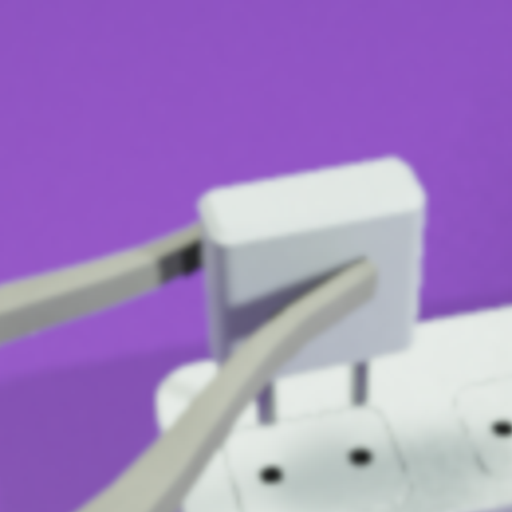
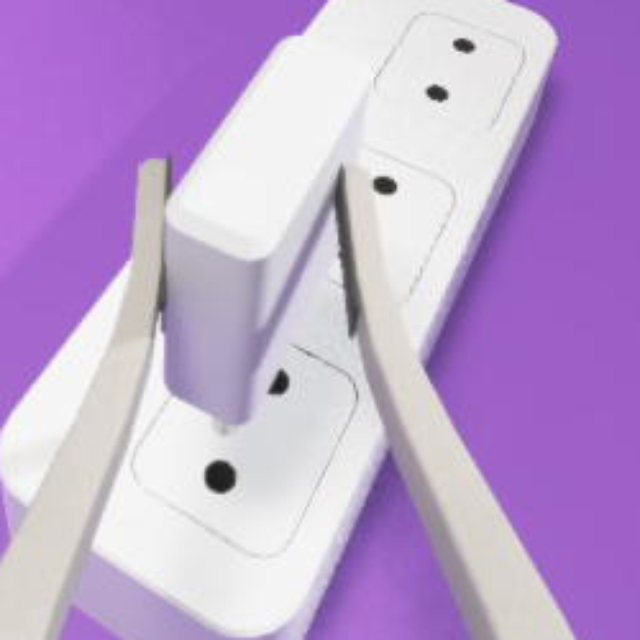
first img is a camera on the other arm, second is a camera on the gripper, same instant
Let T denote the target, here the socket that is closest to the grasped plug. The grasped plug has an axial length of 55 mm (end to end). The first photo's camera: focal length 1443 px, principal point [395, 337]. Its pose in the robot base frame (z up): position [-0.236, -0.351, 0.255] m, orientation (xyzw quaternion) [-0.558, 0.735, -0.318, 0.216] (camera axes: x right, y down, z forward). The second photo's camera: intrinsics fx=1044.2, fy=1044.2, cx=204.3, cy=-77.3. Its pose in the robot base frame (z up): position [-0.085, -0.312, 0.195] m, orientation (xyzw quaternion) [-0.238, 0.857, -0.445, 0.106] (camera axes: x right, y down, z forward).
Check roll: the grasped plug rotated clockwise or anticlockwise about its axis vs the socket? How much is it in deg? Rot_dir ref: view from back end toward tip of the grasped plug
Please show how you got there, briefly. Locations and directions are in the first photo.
Across its tip, its midline runs from [256, 423] to [369, 398]
Matched to the socket, that would run from [255, 421] to [369, 400]
So it's rolled about 2° anticlockwise
So: Anticlockwise, 2°
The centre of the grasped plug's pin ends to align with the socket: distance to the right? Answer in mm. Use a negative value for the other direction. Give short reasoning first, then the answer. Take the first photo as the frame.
Tip at [313, 411], socket at [316, 465]
Gap along the axis ≈ 16.9 mm
Pushed straight in, it lands at [313, 466]
Its miss has a component of 2.5 px to the left
Scale that way ≈ 4.86 px/mm
Offset = 2.5 / 4.86 = 0.5 mm
So: +0.5
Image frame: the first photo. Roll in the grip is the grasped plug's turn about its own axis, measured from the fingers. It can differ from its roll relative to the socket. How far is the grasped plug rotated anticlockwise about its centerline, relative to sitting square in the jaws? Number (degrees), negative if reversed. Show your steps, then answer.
Across its tip, its midline runs from [256, 423] to [369, 398]
Square in the fingers, that would run from [269, 441] to [354, 381]
So it's rolled about 27° clockwise
So: -27
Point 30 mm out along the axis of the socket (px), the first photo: [315, 364]
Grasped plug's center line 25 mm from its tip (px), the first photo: [312, 320]
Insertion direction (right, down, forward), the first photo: [-0.04, 0.71, 0.70]
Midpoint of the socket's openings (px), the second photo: [248, 426]
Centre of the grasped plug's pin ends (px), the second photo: [252, 372]
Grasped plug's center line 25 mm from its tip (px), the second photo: [262, 273]
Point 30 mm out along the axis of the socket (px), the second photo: [259, 320]
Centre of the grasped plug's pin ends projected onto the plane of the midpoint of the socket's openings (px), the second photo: [246, 429]
